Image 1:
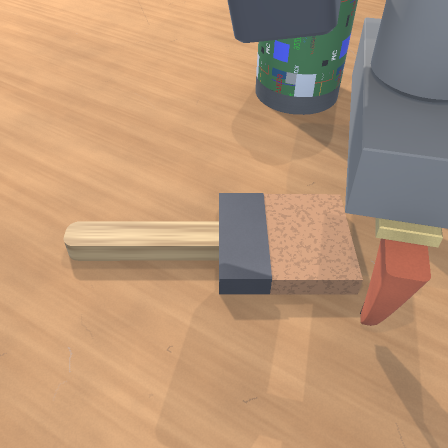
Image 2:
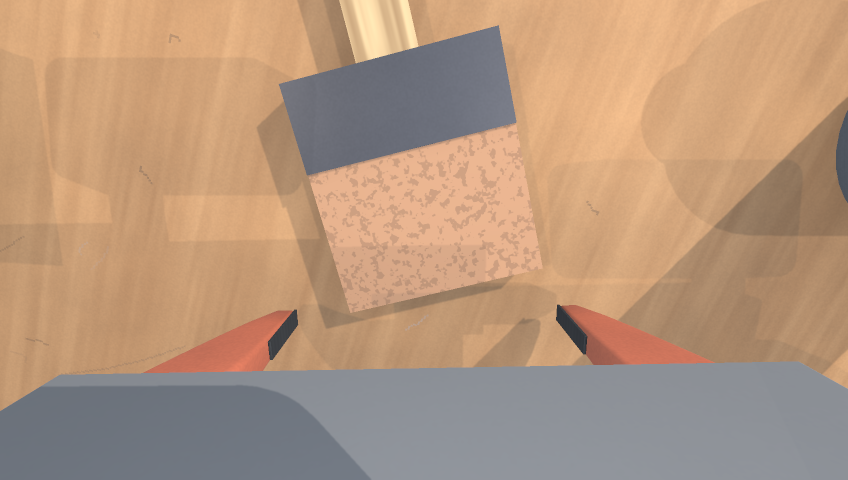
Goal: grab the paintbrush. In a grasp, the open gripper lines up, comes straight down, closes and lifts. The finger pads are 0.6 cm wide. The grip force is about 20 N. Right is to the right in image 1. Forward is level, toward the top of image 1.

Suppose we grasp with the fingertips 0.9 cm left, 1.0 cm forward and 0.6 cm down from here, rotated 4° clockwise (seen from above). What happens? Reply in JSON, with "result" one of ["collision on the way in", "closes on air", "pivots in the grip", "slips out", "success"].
{"result": "slips out"}
